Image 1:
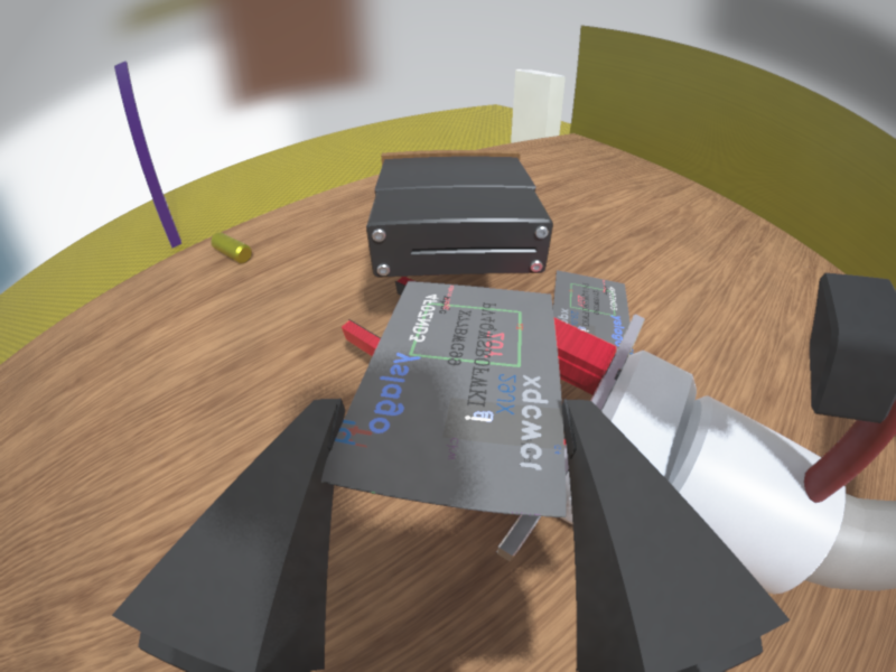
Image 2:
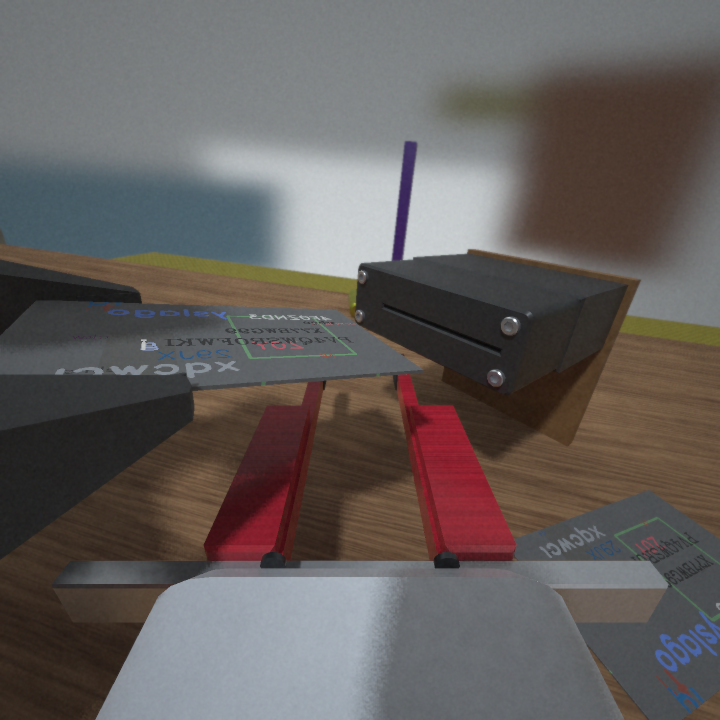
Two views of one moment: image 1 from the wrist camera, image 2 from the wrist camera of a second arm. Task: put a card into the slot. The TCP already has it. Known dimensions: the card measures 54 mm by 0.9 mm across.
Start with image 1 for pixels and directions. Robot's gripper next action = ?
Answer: Tilt the card's tail end 10° to the right and 8° away from the viewer, pivoting on its tip. Shift the card 1.0 mm to the right and 1.6 mm away from the viewer. Then push it straight in.

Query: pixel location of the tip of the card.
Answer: (479, 287)

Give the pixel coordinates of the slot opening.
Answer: (474, 249)

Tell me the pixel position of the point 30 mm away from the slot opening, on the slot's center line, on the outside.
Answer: (482, 292)

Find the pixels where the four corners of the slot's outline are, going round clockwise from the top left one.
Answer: (414, 250), (533, 248), (532, 250), (414, 252)

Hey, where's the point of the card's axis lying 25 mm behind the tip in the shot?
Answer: (471, 328)

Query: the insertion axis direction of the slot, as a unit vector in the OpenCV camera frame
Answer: [-0.04, -0.70, 0.71]

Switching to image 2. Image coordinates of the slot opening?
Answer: (432, 325)

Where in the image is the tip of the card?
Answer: (371, 335)

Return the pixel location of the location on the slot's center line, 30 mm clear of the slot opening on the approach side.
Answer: (371, 341)

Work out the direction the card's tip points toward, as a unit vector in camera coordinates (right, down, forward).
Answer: [0.87, -0.04, 0.50]

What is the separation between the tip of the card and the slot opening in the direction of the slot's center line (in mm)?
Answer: 29.1 mm

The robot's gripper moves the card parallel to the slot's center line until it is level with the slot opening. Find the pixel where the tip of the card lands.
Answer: (430, 321)

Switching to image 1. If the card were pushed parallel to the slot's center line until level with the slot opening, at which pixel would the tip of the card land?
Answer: (471, 247)
